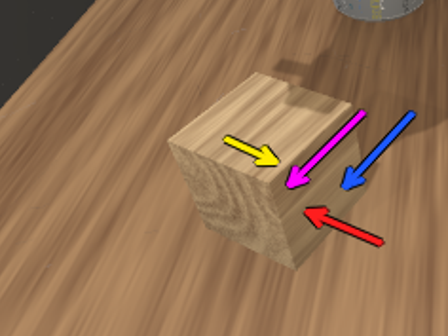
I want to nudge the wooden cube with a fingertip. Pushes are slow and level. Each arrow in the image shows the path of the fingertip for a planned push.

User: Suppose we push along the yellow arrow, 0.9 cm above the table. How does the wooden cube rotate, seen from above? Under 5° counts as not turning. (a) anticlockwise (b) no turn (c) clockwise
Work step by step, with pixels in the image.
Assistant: The push goes from [226, 139] to [274, 161].
In the image, it goes mostly right.
The center of mass is at [275, 168]. Projected to the push's height, it's at [284, 196].
The push's line passes above the center of mass.
Pushing right, above the center of mass, turns it clockwise.
Answer: c
